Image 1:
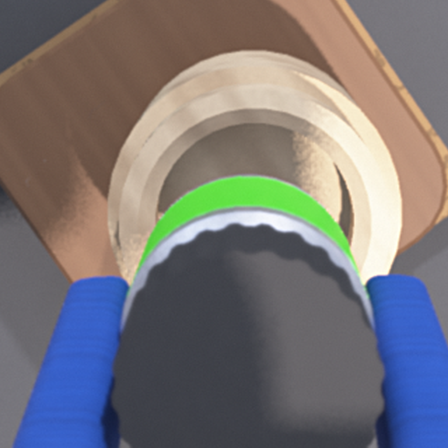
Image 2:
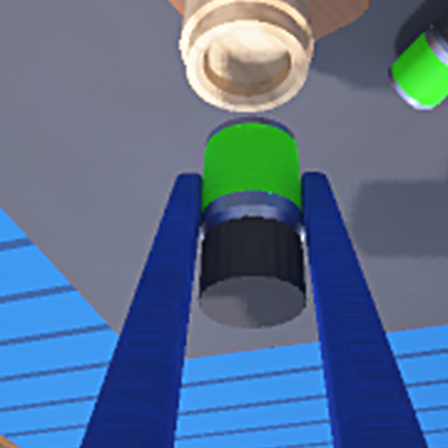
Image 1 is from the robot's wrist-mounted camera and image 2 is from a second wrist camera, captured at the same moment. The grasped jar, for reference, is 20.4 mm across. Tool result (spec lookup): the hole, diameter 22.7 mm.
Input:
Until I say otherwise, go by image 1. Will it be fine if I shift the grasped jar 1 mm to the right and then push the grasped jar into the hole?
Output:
Yes. It's already straight, so go ahead.
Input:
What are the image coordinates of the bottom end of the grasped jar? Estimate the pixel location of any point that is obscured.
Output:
(247, 276)
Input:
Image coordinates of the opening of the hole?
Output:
(254, 224)
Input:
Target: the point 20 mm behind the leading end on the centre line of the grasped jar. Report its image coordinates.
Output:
(247, 325)
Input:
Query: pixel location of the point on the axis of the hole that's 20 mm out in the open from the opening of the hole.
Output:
(256, 260)
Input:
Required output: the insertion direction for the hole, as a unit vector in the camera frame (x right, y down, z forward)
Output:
[0.00, -0.06, 1.00]
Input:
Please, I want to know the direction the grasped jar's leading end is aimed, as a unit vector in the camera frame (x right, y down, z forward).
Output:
[0.00, -0.05, 1.00]
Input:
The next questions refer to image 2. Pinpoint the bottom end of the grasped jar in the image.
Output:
(251, 141)
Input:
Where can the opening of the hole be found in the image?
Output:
(247, 69)
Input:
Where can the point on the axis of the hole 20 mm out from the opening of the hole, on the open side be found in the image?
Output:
(247, 127)
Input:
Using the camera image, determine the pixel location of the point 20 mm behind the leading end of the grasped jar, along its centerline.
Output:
(251, 217)
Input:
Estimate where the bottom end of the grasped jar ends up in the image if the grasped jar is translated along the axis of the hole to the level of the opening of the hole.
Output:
(250, 67)
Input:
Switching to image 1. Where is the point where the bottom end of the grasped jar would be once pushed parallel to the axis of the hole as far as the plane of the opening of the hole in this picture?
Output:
(246, 230)
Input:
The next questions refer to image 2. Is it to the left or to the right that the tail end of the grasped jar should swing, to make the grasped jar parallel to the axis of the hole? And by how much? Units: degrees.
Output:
0°
